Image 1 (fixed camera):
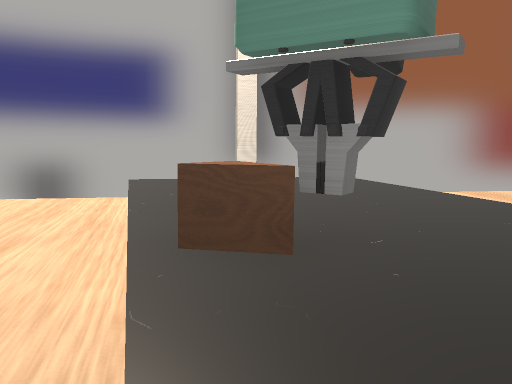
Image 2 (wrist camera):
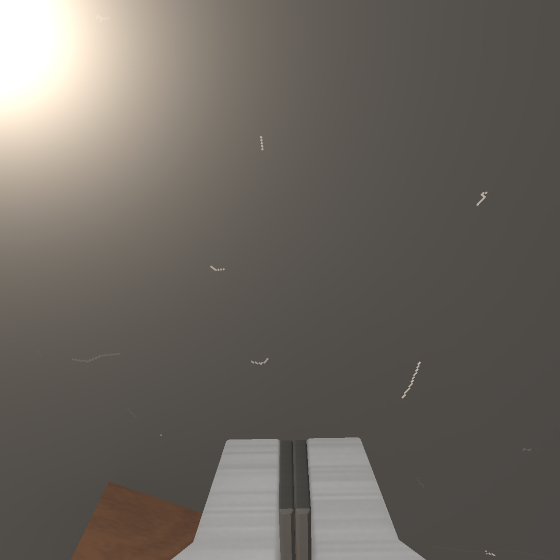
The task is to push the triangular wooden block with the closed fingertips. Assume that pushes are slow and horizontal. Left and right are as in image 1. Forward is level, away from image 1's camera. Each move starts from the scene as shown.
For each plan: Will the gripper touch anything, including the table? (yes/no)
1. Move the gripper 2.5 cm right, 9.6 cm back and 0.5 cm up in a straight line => no
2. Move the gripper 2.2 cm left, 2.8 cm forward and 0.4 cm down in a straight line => no
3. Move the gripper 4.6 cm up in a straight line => no
